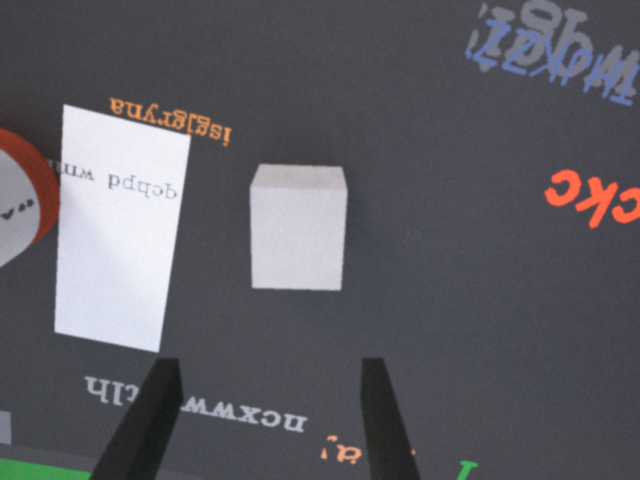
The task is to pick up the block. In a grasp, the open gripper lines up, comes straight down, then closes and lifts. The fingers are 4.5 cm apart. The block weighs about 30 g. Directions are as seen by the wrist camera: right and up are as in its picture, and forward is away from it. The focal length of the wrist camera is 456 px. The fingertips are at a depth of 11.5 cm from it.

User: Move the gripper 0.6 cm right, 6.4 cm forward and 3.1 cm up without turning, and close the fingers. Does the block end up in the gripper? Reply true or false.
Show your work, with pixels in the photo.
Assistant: Open fingertips: (245, 248) and (360, 249)
Their height above the table: 0.7 cm
Way in: clear.
The fingers overlap it by 2.2 cm from their tips.
Width at the pads: 3.0 cm
Once gripped, the pads press on it head-on.
Weight: about 30 g
Center of mass: (298, 224), 1.5 cm horizontally from the middle of where it's gripped
The pads can hold that.
Answer: true
